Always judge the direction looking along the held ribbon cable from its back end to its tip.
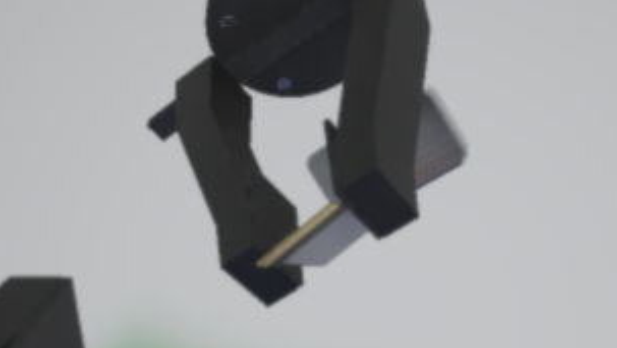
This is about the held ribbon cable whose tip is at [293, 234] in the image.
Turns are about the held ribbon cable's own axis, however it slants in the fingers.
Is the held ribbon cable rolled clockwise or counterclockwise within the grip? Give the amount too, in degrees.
Clockwise, 7 degrees
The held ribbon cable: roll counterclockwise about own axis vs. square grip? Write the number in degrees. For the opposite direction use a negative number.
-7
